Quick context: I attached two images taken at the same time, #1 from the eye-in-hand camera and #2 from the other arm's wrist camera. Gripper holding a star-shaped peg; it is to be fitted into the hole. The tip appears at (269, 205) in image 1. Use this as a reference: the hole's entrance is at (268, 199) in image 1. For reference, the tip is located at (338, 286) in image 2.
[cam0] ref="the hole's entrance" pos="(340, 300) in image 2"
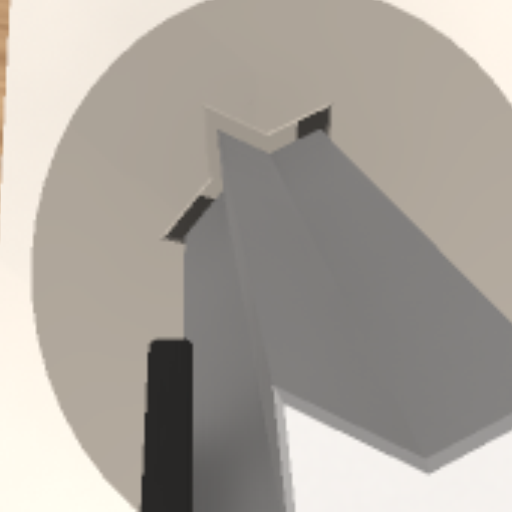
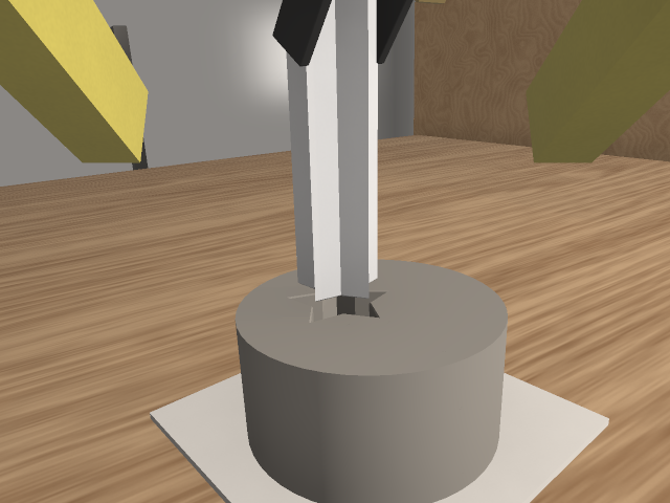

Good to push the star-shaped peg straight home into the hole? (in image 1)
Yes. It's lined up and straight, so slide it straight in.
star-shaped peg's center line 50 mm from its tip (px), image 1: (299, 281)
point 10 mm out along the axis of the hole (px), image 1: (273, 209)
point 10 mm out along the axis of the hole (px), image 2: (339, 279)
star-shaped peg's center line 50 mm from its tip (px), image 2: (336, 171)
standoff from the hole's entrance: 6.7 mm
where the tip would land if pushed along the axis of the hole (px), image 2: (339, 300)
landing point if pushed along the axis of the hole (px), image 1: (267, 198)
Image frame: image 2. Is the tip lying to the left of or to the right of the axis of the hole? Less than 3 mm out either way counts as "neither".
neither
